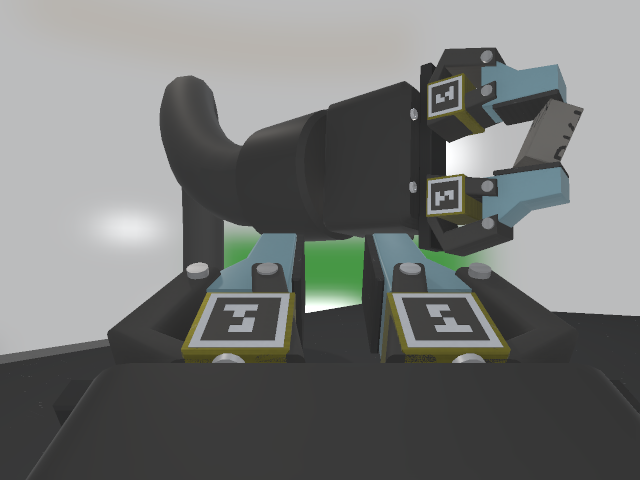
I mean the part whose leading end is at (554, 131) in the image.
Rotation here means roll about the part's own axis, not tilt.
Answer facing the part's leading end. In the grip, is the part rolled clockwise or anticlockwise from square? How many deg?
clockwise, 23°
